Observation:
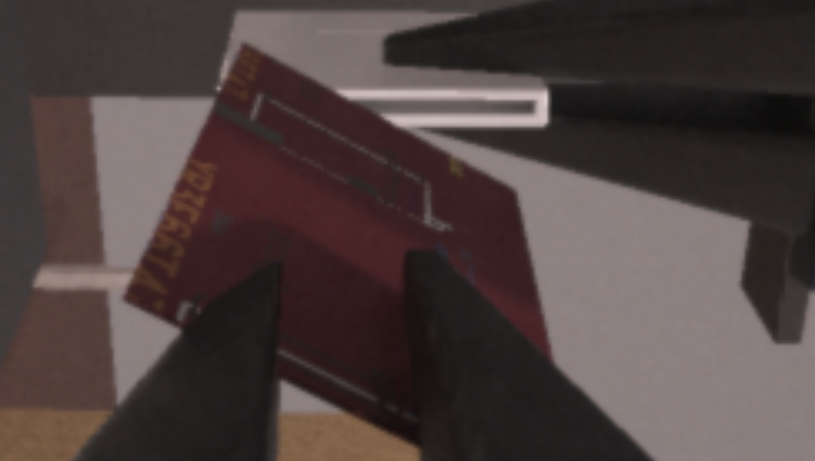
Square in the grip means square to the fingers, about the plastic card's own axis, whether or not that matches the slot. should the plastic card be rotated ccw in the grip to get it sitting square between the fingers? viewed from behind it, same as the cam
yes
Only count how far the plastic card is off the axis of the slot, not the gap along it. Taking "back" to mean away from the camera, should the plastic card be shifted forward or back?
back
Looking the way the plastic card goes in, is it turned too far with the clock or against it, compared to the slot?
With it
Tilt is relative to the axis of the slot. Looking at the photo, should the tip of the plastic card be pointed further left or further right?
It should be pointed further left.
